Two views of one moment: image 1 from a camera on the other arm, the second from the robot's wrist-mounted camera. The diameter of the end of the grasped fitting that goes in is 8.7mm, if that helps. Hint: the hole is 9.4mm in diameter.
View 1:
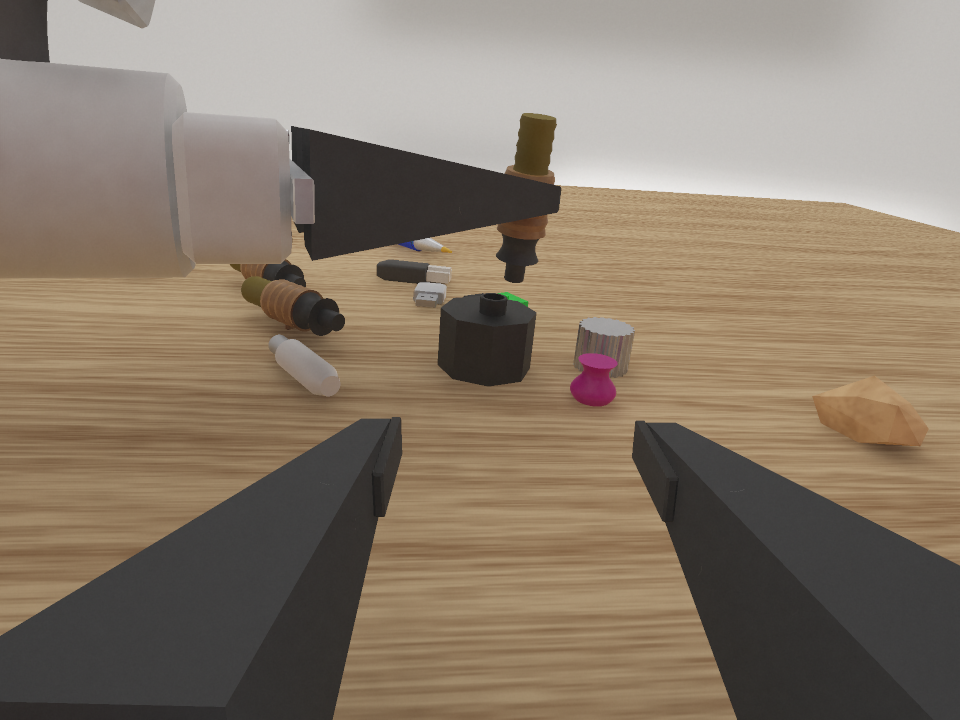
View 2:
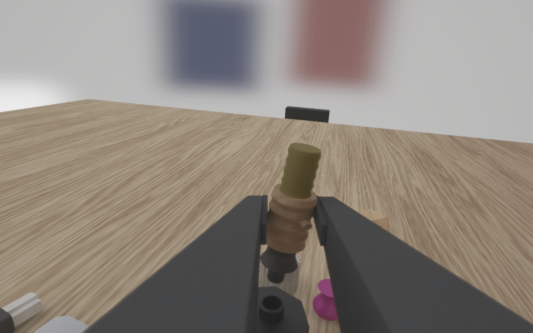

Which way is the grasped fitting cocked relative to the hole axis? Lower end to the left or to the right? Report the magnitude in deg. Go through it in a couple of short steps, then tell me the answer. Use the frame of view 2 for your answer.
Lower end at (275, 277)
50 mm back along its center line: (296, 186)
If it were straight, that would be at (282, 184)
The difference has a component of 13.8 px to the right
At about 2.25 px/mm, that's 13.8 / 2.25 = 6.1 mm
Its top leans asin(6.1 / 50) = 7° that way, so its lower end points to the left
So: Left, 7 deg
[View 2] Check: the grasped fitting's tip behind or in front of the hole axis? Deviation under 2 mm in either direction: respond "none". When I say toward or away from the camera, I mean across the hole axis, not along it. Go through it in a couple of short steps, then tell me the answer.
View 2: lower end at (275, 277), hole at (272, 302)
View 1: lower end at (513, 279), hole at (493, 296)
Let g be the gap along the axis, d the offset away from view 2's camera, and s the offset to the right in view 2
s ≈ 0.5 mm
In view 2 it looks 11.5 mm out along the axis: 0.74 g + 0.67 d = 11.5
In view 1 it looks 8.0 mm across the axis (right is positive): 0.95 d + 0.32 s = 8.0
Solving: g = 8.1 mm, d = 8.3 mm
So: Behind
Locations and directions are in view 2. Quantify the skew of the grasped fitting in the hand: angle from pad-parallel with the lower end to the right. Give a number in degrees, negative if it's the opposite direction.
-10
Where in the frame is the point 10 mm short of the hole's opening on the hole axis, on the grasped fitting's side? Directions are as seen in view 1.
(496, 274)
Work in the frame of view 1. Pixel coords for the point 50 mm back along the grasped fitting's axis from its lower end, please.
(531, 164)
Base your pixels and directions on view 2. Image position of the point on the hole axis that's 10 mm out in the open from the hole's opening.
(273, 285)
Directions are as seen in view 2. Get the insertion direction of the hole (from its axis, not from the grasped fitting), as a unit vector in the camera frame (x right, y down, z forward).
[-0.06, 0.94, 0.33]
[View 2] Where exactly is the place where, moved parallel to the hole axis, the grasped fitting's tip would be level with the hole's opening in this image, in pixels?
(274, 291)
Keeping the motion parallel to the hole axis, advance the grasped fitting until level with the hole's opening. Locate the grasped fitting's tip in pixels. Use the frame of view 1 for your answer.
(511, 296)
